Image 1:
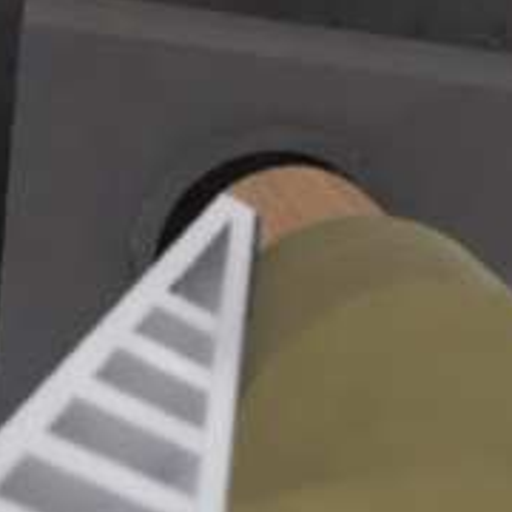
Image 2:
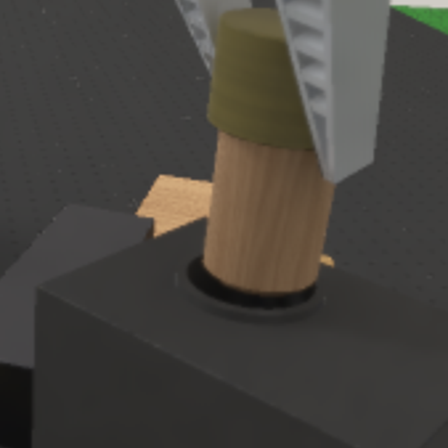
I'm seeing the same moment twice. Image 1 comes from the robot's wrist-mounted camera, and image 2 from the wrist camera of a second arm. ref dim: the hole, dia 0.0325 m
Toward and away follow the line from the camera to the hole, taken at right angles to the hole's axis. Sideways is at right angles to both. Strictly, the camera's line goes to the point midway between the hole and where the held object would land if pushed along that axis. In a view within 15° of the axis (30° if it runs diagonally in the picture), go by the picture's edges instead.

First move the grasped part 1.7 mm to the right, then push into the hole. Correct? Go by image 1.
No. That move goes the wrong way. Shift the grasped part 1.7 mm to the left. Then push it straight in.
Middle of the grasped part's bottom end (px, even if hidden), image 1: (287, 265)
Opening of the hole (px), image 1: (273, 266)
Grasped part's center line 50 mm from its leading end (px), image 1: (387, 424)
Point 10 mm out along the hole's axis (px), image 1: (287, 290)
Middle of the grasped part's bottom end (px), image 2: (259, 272)
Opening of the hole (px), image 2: (251, 277)
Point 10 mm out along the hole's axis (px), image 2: (257, 241)
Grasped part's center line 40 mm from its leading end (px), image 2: (284, 113)
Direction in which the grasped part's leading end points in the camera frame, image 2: [-0.10, 0.86, 0.50]
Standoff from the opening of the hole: 1.7 mm
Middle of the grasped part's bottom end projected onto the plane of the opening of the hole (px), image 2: (258, 278)
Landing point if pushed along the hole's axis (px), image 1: (285, 261)
